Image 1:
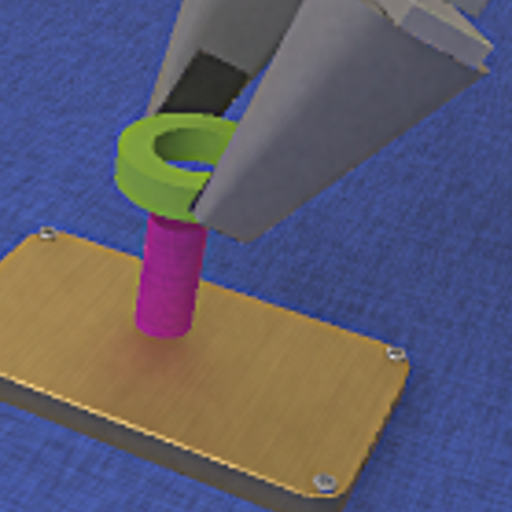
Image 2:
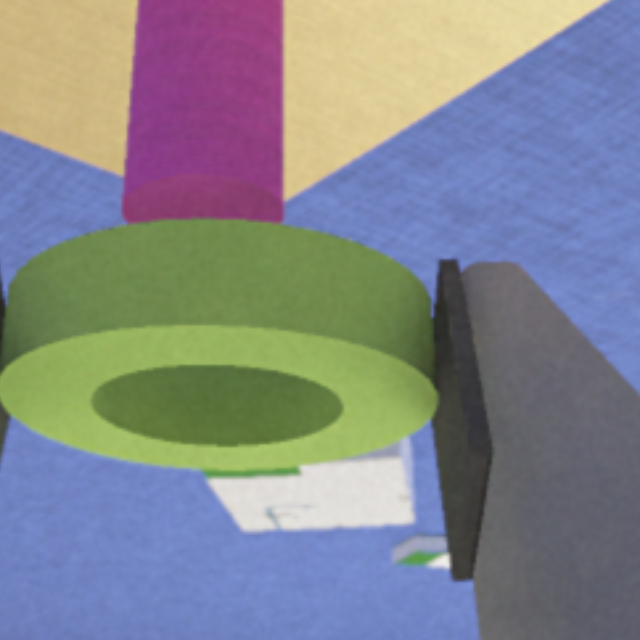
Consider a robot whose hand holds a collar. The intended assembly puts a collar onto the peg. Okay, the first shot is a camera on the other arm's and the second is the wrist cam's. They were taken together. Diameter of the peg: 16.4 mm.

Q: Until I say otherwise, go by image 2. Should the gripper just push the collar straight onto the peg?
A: Yes. It's lined up and straight, so push it straight on.
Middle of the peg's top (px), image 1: (179, 215)
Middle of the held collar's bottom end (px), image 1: (192, 182)
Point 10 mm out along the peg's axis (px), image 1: (184, 183)
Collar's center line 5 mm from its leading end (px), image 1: (194, 165)
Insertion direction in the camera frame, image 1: [-0.06, 0.77, 0.63]
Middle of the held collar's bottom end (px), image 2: (219, 314)
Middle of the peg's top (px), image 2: (202, 214)
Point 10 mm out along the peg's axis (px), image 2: (199, 304)
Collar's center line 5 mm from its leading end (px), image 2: (218, 362)
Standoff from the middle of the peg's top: 1.15 cm
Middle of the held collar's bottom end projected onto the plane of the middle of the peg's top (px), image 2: (221, 208)
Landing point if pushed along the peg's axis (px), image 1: (185, 219)
